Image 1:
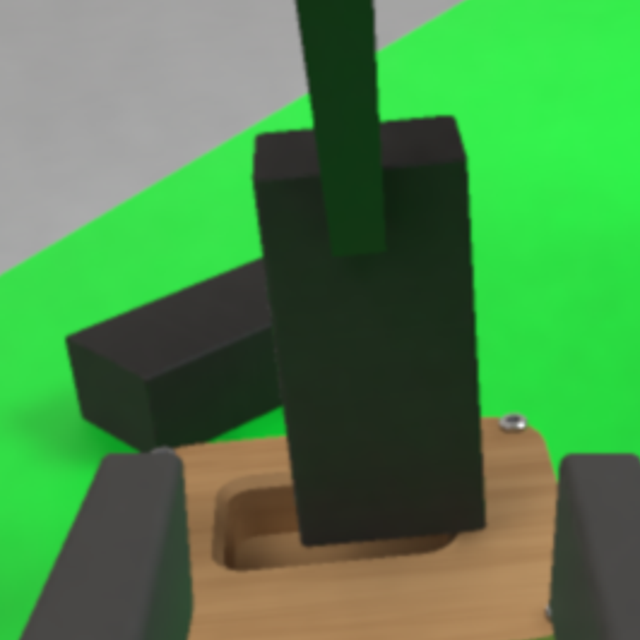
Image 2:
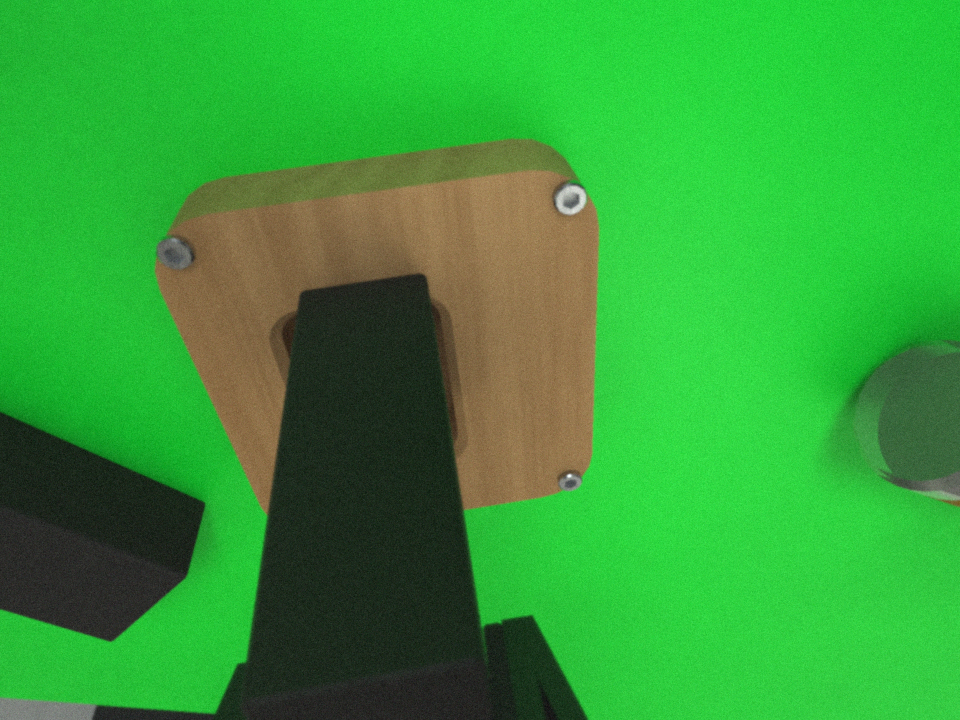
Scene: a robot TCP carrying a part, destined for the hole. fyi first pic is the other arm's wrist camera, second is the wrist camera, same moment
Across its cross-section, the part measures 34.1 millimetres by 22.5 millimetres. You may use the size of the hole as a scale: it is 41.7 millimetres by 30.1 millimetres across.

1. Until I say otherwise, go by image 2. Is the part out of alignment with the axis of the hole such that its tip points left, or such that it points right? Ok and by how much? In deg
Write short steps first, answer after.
Tip at [379, 356]
50 mm back along its center line: [387, 587]
If it were straight, that would be at [383, 588]
The difference has a component of 4.3 px right
At about 7.74 px/mm, that's 4.3 / 7.74 = 0.6 mm
Its rear end leans asin(0.6 / 50) = 1° that way, so its tip points left
=> 1 degree left
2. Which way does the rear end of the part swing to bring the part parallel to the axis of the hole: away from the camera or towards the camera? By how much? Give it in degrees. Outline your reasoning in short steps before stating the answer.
If it were straight, the part would be seen about 37° from end-on
It's seen about 37° from end-on
Its rear end leans 37 - 37 = 0°
=> 0 degrees
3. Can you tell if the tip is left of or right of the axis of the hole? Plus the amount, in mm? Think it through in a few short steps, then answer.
Tip at [379, 356], hole at [377, 396]
Gap along the axis ≈ 1.5 mm
Pushed straight in, it lands at [379, 352]
Its miss has a component of 3.1 px right
Scale that way ≈ 5.11 px/mm
Offset = 3.1 / 5.11 = 0.6 mm
=> 0.6 mm right
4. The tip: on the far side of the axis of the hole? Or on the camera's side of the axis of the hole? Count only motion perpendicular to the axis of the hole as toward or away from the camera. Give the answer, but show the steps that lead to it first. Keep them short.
Image 2: tip at [379, 356], hole at [377, 396]
Image 1: tip at [390, 507], hole at [333, 512]
Let g be the gap along the axis, d the offset away from image 2's camera, and s the offset to the right in image 2
s ≈ 0.6 mm
In image 2 it looks -7.5 mm out along the axis: 0.65 g + 0.76 d = -7.5
In image 1 it looks 10.8 mm across the axis (right is positive): -0.98 d - 0.21 s = 10.8
Solving: g = 1.5 mm, d = -11.1 mm
=> camera's side
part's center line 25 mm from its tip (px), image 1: [379, 390]
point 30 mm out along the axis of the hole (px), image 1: [316, 372]
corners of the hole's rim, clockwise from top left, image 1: [226, 482], [436, 462], [449, 545], [220, 567]
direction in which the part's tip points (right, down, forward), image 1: [0.08, 0.84, 0.54]
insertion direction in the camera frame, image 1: [0.09, 0.84, 0.53]
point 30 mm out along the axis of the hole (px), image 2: [378, 513]
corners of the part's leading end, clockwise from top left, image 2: [301, 291], [423, 273], [446, 410], [342, 427]
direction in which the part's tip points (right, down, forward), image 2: [-0.14, -0.61, 0.78]
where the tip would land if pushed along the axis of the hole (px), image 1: [391, 514]
